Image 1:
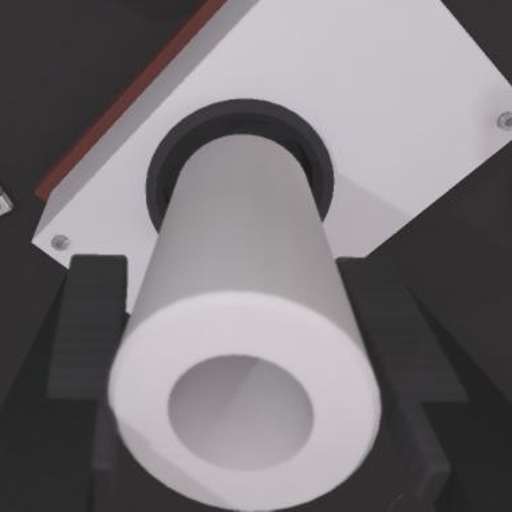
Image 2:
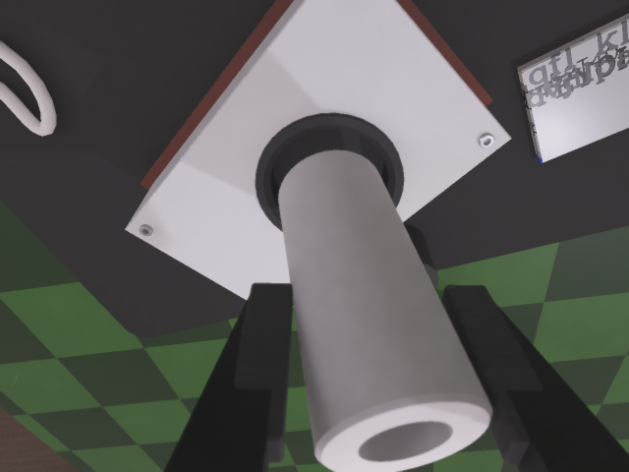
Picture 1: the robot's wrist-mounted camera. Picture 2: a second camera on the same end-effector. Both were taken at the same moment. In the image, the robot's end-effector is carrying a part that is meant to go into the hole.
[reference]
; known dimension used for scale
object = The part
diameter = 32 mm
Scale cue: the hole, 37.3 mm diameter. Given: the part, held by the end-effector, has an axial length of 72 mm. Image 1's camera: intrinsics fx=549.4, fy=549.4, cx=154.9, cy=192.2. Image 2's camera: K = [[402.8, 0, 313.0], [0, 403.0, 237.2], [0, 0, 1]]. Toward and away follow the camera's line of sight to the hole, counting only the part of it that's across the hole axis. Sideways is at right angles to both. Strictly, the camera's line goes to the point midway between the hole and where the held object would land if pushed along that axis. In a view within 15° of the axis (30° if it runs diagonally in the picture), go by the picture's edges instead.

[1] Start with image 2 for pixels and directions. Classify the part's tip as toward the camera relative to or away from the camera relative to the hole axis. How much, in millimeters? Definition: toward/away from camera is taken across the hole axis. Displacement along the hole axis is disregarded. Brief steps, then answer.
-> Image 2: tip at (330, 196), hole at (329, 188)
Image 1: tip at (241, 199), hole at (239, 192)
Let g be the gap along the axis, d the offset away from image 2's camera, and s the offset to the right in image 2
s ≈ 0.2 mm
In image 2 it looks 2.5 mm out along the axis: 0.52 g + 0.86 d = 2.5
In image 1 it looks 1.6 mm out along the axis: 0.44 g - 0.86 d - 0.24 s = 1.6
Solving: g = 4.3 mm, d = 0.3 mm
Final answer: Away, 0.3 mm
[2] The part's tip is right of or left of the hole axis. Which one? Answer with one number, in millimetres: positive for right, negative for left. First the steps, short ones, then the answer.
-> Tip at (330, 196), hole at (329, 188)
Gap along the axis ≈ 4.3 mm
Pushed straight in, it lands at (330, 188)
Its miss has a component of 0.7 px right
Scale that way ≈ 3.19 px/mm
Offset = 0.7 / 3.19 = 0.2 mm
Final answer: +0.2
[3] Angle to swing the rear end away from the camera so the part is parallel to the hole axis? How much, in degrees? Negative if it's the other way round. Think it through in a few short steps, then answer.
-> If it were straight, the part would be seen about 32° from end-on
It's seen about 38° from end-on
Its rear end leans 38 - 32 = 6° away from the camera, so its tip points toward the camera
Final answer: -6
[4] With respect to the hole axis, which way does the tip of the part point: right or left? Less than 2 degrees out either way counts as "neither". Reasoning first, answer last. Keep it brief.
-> Tip at (330, 196)
50 mm back along its center line: (372, 334)
If it were straight, that would be at (338, 324)
The difference has a component of 34.1 px right
At about 4.74 px/mm, that's 34.1 / 4.74 = 7.2 mm
Its rear end leans asin(7.2 / 50) = 8° that way, so its tip points left
Final answer: Left
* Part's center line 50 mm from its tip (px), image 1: (240, 312)
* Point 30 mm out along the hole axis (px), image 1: (261, 256)
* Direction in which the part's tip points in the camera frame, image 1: [0.15, -0.34, 0.93]
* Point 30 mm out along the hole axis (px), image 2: (333, 249)
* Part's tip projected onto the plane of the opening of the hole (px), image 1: (238, 191)
